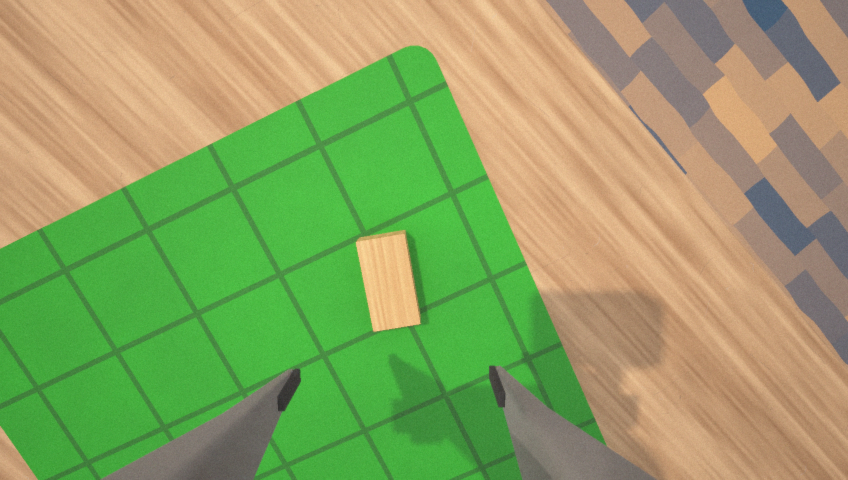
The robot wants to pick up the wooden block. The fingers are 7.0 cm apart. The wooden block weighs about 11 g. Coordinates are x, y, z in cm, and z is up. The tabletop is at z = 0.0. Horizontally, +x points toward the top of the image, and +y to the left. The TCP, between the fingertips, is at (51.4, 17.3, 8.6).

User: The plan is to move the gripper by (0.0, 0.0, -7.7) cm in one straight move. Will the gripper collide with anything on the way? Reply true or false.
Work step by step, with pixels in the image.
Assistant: Path of the gripper's tip: (395, 373) to (402, 307)
Height above the table: 8.6 cm to 0.8 cm
Nothing is in the way.
Answer: false

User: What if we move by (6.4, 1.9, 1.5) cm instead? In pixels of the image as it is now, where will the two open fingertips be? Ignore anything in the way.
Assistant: (217, 204) and (441, 201)

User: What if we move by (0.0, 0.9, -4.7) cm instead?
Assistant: (307, 328) and (453, 326)
